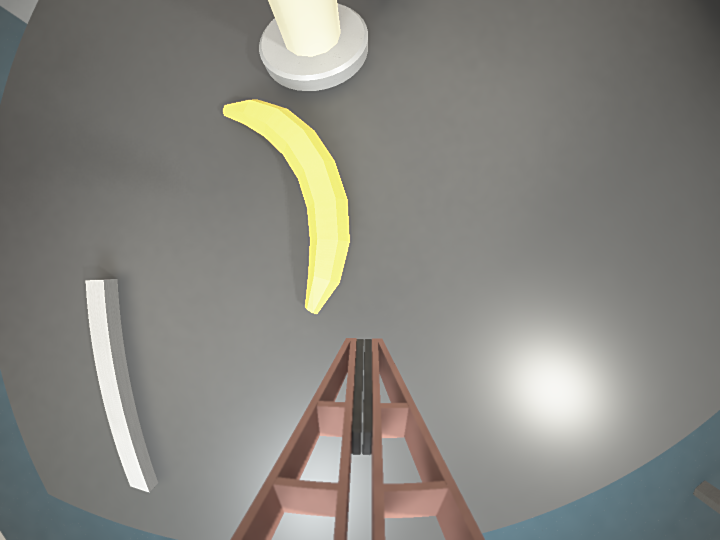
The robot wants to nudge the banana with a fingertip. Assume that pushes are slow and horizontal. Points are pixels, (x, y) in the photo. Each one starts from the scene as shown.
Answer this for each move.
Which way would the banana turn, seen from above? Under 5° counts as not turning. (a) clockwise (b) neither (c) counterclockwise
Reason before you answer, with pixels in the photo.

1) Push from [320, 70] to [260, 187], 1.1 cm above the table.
Center of mass: [302, 177]
Looking along the push, its line passes 2.6 cm right of the center of mass.
Pushing on the right turns it counterclockwise.
Answer: c

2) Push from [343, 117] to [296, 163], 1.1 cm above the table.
Center of mass: [302, 177]
Looking along the push, its line passes 1.1 cm right of the center of mass.
Pushing on the right turns it counterclockwise.
Answer: c
